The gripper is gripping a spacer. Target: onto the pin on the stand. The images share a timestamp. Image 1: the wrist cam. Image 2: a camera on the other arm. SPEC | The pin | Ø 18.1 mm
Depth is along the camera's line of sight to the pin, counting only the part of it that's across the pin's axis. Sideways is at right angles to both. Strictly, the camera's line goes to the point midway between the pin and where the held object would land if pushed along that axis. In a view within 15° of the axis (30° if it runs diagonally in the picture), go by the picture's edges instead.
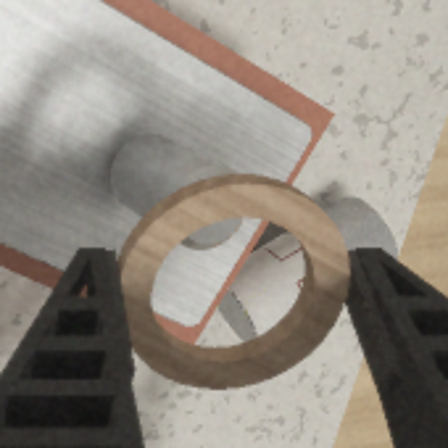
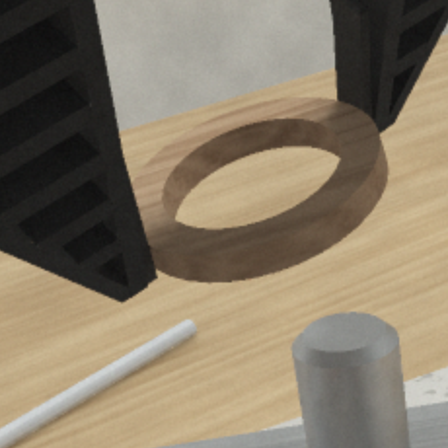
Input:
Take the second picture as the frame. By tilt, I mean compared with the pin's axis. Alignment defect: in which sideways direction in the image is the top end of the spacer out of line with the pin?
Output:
Left

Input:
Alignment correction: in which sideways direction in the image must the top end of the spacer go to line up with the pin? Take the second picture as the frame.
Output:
Right

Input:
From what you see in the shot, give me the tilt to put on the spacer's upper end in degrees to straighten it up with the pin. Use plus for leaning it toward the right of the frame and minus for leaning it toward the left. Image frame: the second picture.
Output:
10°

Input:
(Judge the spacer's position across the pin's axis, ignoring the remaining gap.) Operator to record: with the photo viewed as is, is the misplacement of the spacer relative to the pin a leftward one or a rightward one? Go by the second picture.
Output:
Leftward

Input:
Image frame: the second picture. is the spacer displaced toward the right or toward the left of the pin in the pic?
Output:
toward the left

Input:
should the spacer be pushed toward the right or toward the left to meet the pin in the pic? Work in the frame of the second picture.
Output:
toward the right

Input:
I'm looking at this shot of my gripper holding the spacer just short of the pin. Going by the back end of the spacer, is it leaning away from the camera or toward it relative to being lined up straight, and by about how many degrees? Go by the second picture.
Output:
Toward the camera, 11°

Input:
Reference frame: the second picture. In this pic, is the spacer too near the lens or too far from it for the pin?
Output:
Too near

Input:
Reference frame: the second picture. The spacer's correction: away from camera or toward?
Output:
Away from the camera.

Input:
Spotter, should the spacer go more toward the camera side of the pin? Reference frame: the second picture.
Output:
No
